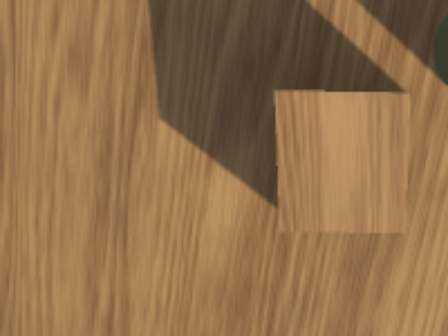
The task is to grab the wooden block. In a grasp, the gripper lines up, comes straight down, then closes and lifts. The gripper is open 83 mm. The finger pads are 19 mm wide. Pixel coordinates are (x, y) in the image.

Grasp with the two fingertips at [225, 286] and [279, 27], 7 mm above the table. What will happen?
It slips out as the fingers close.
